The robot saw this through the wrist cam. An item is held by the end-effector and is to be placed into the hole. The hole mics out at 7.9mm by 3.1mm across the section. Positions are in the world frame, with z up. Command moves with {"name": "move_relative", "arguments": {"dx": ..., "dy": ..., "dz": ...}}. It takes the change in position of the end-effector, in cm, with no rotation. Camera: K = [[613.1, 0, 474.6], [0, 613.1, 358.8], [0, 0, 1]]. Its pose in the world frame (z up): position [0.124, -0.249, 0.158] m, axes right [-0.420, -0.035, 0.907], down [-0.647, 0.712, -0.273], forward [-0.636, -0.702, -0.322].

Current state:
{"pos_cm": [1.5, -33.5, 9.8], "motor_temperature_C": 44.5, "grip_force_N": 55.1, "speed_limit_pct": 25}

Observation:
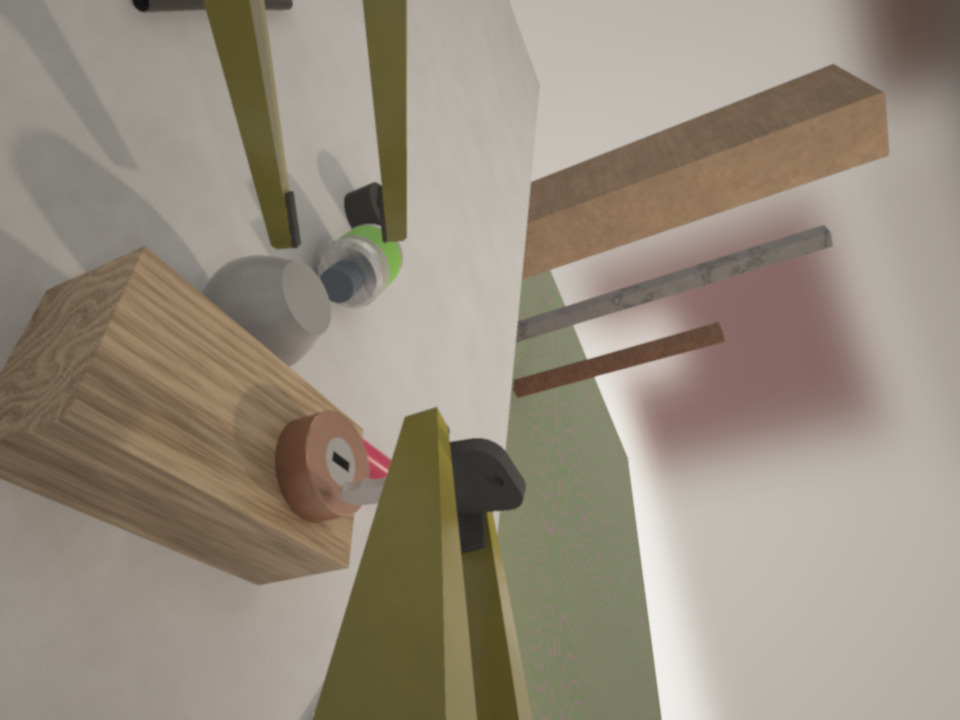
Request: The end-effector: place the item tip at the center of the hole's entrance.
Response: {"name": "move_relative", "arguments": {"dx": 0.1, "dy": -1.0, "dz": -0.2}}
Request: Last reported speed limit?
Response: 25%
